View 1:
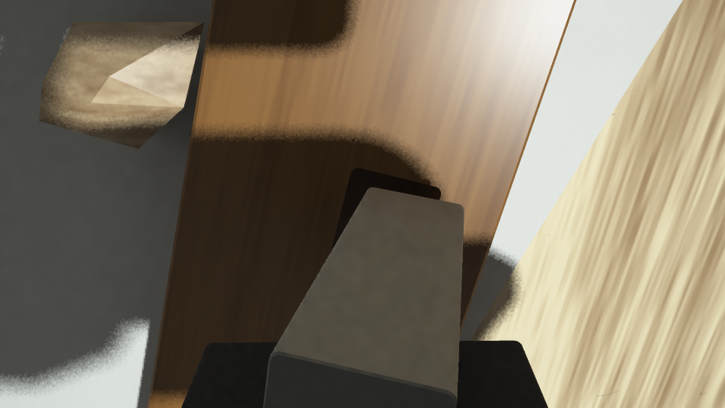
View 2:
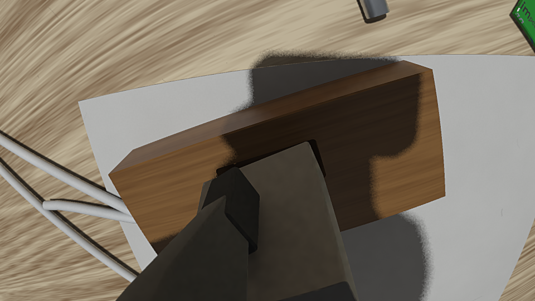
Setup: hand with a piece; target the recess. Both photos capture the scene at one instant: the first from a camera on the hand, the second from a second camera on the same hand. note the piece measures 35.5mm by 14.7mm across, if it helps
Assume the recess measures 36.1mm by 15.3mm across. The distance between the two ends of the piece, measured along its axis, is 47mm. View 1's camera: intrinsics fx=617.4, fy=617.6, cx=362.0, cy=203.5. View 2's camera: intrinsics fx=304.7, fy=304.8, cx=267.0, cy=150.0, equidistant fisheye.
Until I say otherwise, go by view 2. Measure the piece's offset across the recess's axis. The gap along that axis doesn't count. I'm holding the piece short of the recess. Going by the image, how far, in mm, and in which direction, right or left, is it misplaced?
2.6 mm, left

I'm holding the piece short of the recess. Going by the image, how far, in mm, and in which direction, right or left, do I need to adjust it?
2.6 mm, right

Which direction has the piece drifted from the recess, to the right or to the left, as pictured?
It has drifted to the left.

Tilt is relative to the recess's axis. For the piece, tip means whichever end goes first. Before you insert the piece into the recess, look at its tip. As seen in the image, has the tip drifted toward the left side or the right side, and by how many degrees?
The left side, 3 degrees

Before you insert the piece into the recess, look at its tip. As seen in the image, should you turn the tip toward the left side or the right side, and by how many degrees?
The right side, 3 degrees

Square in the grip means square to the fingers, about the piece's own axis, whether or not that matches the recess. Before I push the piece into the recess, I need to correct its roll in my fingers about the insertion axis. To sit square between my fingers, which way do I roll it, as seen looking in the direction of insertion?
Counterclockwise

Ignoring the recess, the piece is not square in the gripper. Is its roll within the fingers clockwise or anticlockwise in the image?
Clockwise

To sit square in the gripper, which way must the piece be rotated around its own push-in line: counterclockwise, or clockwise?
It must be rotated counterclockwise, by 9 degrees.

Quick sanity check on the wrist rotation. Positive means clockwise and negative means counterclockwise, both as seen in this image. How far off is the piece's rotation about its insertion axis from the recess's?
-5°

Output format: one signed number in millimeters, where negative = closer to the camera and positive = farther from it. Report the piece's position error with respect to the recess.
-3.0

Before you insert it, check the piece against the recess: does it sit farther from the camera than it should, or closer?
Closer

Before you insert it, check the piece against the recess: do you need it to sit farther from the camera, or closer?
Farther

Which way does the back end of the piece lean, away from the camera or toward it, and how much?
Away from the camera, 9 degrees.
